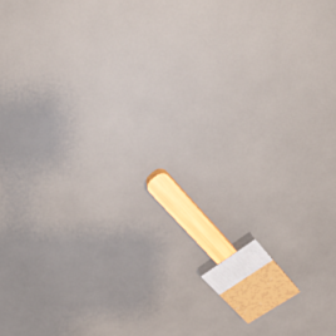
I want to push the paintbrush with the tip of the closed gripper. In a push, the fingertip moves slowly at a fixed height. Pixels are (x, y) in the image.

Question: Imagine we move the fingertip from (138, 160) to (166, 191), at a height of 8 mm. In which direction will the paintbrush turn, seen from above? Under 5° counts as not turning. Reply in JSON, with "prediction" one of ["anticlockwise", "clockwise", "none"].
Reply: {"prediction": "none"}
